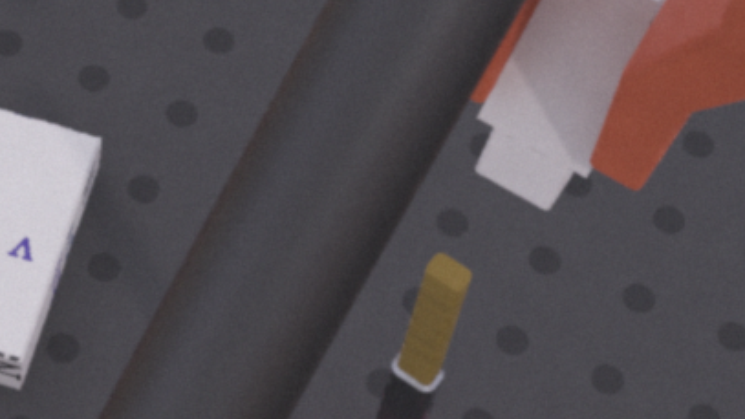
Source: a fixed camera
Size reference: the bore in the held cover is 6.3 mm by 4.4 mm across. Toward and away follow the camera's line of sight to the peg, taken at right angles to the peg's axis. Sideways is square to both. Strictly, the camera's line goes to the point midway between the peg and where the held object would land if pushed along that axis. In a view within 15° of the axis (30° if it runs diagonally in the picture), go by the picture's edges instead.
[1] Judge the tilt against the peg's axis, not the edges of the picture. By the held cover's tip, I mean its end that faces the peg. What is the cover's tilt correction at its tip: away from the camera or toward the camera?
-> The tip needs 15° away from the camera.
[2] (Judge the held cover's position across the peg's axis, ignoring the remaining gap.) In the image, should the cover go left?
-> Yes
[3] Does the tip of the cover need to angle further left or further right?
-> Further right
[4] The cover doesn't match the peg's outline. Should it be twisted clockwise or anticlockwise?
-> clockwise
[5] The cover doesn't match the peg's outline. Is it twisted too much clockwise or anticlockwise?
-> anticlockwise
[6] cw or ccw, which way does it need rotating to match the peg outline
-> cw
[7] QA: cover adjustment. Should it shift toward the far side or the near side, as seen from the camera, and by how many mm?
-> Near side, 5 mm
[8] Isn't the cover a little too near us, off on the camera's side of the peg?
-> No
